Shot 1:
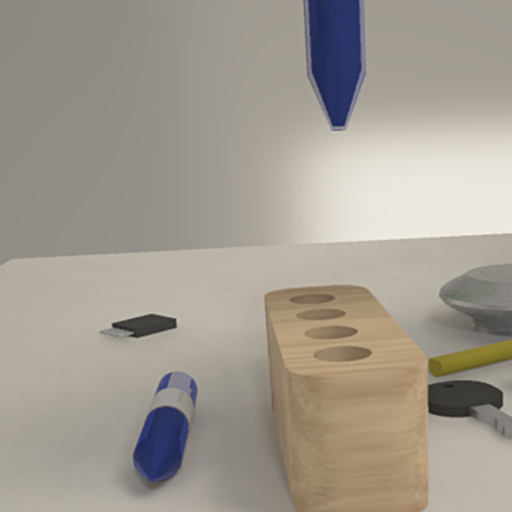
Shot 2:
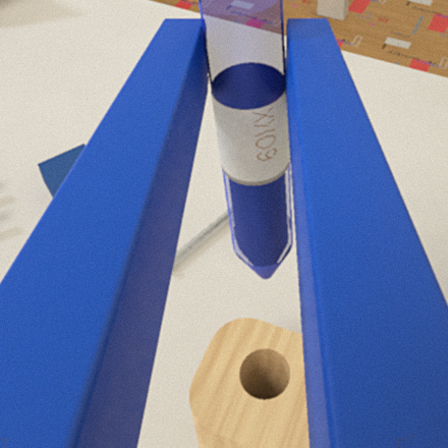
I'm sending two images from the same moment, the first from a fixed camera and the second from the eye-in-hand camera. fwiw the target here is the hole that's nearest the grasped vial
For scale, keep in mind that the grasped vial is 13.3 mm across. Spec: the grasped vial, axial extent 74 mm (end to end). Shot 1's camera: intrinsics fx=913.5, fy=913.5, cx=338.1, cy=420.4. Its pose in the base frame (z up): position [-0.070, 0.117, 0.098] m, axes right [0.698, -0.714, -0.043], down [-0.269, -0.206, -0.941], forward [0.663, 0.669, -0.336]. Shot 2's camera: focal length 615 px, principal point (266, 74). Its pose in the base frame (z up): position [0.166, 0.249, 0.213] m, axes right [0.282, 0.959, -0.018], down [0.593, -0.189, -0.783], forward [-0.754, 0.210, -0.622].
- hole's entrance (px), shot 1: (342, 353)
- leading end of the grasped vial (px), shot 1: (338, 130)
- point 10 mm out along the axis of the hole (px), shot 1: (340, 314)
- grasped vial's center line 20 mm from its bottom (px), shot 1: (335, 35)
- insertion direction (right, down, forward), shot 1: [0.04, 0.94, 0.34]
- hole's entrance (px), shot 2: (264, 373)
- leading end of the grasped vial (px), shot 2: (265, 273)
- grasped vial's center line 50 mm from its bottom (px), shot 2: (250, 107)
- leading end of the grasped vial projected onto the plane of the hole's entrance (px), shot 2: (269, 381)
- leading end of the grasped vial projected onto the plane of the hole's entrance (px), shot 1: (347, 351)

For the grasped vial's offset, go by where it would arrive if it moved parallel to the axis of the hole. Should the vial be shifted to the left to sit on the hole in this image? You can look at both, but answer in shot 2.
Yes

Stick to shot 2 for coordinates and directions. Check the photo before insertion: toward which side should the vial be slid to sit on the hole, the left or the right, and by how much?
The left, 1.2 mm

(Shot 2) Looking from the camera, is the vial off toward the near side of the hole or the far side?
Near side

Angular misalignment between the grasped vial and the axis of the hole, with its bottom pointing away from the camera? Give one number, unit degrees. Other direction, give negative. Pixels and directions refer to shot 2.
-1

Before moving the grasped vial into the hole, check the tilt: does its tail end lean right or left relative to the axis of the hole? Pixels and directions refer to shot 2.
left

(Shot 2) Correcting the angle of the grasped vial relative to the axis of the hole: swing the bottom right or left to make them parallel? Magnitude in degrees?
left, 2°

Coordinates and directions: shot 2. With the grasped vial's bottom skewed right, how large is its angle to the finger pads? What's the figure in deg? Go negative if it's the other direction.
3

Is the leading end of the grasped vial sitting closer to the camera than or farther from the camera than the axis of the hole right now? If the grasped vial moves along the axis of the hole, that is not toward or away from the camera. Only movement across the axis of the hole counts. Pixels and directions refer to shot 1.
farther
